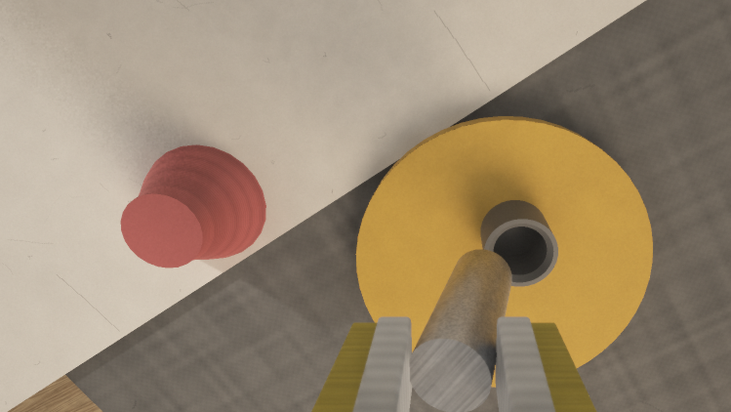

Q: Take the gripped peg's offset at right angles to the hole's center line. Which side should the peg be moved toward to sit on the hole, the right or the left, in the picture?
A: right

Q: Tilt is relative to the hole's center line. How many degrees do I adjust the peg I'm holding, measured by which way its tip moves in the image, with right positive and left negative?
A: -12°

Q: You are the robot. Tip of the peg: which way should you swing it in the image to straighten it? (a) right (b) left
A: b

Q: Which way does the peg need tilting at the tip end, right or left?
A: Left

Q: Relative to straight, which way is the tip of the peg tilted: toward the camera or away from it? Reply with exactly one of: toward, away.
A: away
